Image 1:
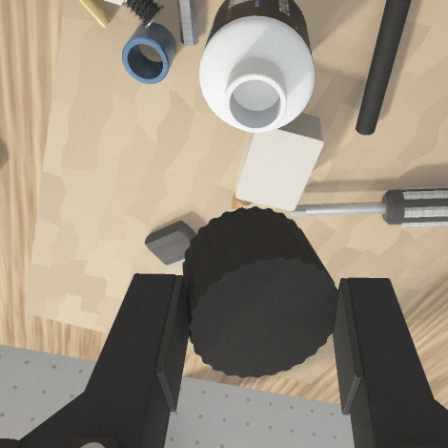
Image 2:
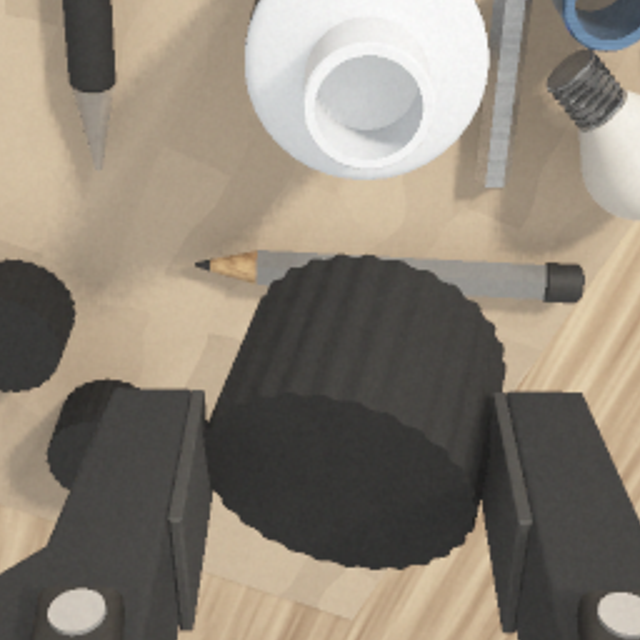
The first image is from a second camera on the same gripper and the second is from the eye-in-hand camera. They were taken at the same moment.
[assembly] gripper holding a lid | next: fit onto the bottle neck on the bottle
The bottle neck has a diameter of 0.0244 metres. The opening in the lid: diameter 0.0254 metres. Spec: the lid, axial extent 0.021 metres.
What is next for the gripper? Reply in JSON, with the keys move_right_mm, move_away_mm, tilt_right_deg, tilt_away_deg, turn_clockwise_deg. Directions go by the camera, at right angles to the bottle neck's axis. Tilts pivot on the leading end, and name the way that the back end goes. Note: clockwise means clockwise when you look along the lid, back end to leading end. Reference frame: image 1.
{"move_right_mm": -0.7, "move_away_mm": -0.7, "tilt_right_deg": -13, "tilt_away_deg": 14, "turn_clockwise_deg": 0}
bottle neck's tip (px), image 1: (255,105)
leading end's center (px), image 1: (247,264)
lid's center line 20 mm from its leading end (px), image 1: (266,319)
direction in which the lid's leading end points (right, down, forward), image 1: [-0.22, -0.49, 0.84]
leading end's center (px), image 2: (378,351)
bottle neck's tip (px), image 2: (368,109)
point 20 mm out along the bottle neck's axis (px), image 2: (371,153)
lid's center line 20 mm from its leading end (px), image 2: (337,482)
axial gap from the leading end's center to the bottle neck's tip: 81 mm
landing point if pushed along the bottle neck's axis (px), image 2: (365,105)
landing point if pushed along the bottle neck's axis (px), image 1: (257,107)
